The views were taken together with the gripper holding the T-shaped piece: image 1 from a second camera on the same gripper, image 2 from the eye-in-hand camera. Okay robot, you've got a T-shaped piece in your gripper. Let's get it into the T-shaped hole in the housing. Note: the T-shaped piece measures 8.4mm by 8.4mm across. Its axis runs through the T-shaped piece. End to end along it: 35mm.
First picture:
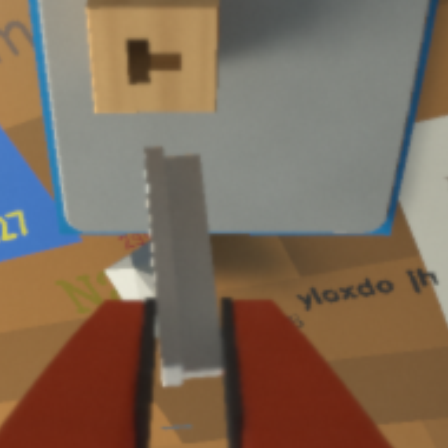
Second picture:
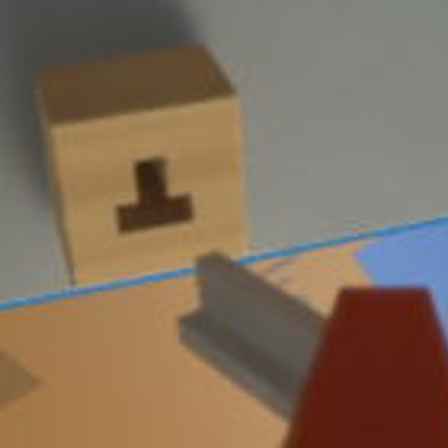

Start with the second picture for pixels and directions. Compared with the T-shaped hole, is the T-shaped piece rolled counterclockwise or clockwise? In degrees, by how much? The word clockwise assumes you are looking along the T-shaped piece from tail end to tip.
0°
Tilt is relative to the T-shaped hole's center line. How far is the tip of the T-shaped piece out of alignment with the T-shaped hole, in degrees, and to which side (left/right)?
19 degrees, left
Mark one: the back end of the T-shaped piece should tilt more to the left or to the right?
left
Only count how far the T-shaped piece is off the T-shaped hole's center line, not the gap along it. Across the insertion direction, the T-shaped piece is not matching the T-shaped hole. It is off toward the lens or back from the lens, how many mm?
Toward the lens, 3 mm.
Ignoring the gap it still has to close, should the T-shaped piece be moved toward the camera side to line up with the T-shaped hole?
No
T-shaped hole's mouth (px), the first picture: (154, 61)
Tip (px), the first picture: (172, 159)
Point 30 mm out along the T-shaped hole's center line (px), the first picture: (147, 165)
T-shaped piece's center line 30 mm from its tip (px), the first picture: (190, 343)
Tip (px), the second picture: (208, 290)
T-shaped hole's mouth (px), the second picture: (152, 194)
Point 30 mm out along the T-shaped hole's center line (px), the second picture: (213, 330)
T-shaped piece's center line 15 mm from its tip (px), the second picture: (298, 350)
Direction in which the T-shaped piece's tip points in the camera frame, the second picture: [-0.65, -0.25, 0.72]
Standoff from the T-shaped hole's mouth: 2.8 cm
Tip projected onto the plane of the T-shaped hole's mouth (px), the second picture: (152, 167)
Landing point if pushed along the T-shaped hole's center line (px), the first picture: (174, 63)
